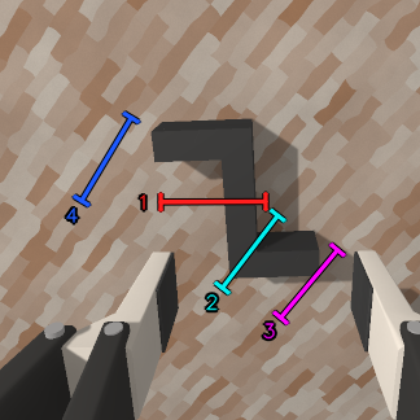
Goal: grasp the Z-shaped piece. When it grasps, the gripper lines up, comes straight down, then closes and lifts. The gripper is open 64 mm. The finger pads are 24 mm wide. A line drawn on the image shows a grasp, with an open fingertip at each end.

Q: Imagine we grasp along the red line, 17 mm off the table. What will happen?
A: It's held firmly, and lifts cleanly.
